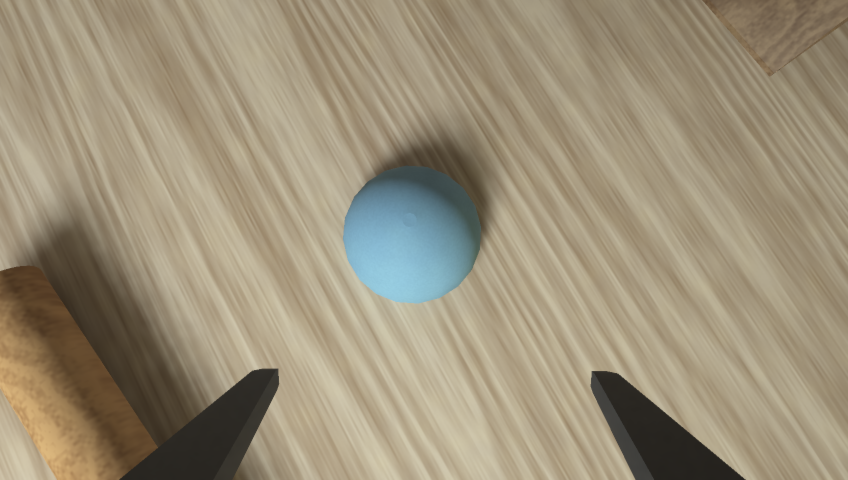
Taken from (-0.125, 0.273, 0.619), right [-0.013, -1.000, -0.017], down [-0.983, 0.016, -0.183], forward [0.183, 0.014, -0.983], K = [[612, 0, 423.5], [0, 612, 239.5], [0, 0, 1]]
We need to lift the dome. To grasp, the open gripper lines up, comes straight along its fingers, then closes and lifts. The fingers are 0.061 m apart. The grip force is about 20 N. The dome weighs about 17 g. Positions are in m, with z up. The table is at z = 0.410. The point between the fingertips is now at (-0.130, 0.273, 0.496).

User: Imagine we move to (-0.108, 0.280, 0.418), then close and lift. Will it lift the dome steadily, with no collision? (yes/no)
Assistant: no

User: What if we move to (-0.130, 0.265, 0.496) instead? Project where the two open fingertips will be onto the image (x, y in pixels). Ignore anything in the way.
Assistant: (322, 375) and (635, 378)
